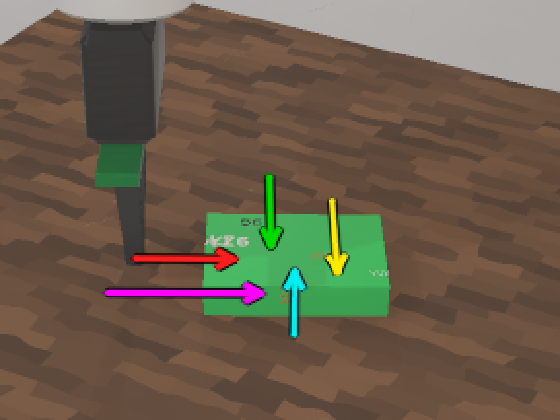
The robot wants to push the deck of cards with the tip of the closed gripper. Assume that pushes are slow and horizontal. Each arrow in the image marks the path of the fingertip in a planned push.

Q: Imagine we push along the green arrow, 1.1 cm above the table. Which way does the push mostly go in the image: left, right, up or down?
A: down

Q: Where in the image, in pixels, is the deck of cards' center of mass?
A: (294, 263)

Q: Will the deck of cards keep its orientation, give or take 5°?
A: No
